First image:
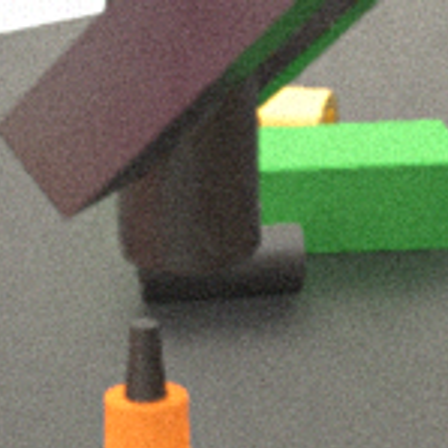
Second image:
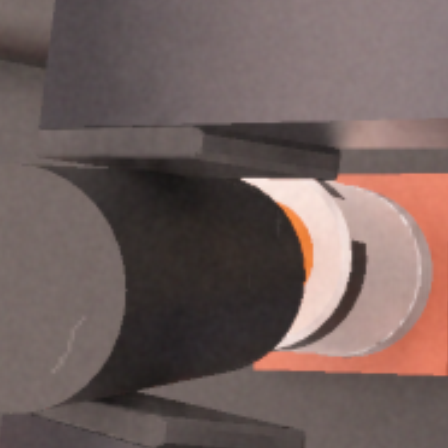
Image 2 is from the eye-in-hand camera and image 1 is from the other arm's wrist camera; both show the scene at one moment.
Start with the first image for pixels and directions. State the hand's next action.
Tilt the held cap's rear end 4° further from the camera, pivoting on its leading end. Move the held cap 0.0047 m to the left and 0.0045 m further from the camera. Then slide it straight on.
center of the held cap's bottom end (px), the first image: (190, 247)
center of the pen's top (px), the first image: (143, 323)
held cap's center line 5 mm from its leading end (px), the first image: (187, 195)
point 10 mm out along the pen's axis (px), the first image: (140, 222)
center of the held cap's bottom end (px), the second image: (211, 273)
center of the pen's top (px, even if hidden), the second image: (176, 240)
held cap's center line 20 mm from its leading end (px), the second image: (95, 282)
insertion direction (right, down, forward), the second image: [0.41, 0.07, 0.91]
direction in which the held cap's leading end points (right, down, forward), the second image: [0.42, 0.00, 0.91]
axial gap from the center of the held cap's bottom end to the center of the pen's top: 0.0087 m
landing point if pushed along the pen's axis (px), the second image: (251, 279)
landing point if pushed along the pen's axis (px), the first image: (191, 336)
